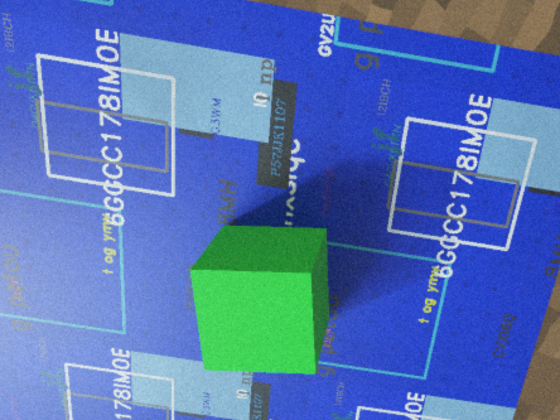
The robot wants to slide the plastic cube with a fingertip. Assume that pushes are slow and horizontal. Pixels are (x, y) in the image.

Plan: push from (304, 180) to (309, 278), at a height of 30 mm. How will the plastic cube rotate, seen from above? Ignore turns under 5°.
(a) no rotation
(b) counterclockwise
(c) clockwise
c
